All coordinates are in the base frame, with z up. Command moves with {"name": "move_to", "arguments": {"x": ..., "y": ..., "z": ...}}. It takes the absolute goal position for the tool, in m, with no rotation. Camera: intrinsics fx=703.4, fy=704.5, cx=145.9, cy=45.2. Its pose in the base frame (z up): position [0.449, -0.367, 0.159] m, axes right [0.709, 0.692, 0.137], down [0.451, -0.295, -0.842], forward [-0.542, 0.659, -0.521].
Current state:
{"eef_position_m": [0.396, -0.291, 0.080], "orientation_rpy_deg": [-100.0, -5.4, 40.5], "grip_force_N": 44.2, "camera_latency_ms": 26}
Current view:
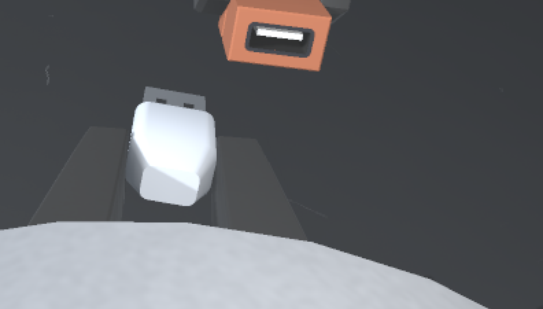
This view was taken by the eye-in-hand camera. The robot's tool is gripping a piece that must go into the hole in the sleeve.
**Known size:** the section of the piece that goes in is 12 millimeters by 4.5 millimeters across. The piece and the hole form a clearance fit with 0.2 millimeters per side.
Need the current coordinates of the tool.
[0.396, -0.291, 0.080]

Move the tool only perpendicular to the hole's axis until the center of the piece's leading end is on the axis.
{"name": "move_to", "arguments": {"x": 0.410, "y": -0.275, "z": 0.092}}

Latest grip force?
44.2 N
